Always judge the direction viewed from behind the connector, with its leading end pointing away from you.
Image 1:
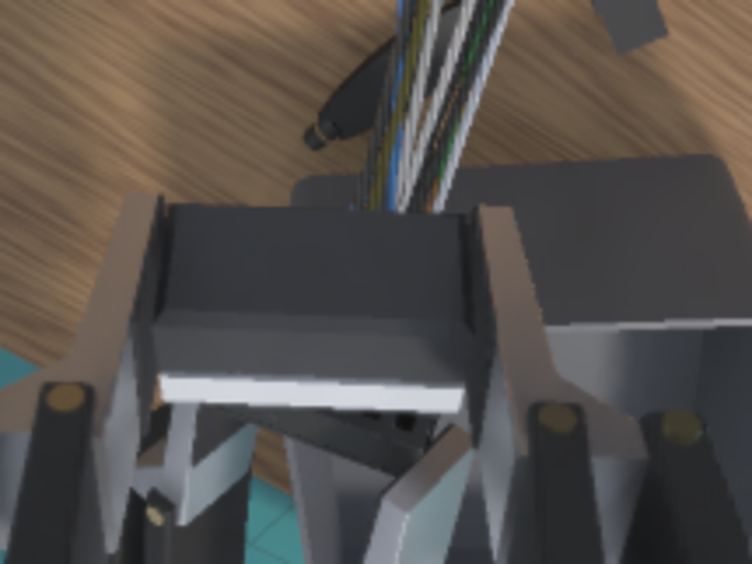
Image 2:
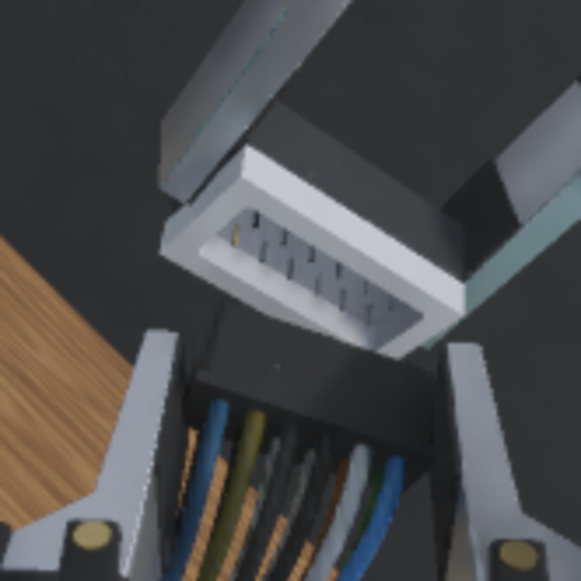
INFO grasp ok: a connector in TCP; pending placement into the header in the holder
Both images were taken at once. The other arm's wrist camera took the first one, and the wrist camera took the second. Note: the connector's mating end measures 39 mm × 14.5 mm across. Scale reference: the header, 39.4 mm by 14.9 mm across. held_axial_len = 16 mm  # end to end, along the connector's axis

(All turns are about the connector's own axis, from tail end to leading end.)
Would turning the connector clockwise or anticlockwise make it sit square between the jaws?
Anticlockwise

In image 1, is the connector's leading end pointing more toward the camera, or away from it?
Toward

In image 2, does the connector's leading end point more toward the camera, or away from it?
Away
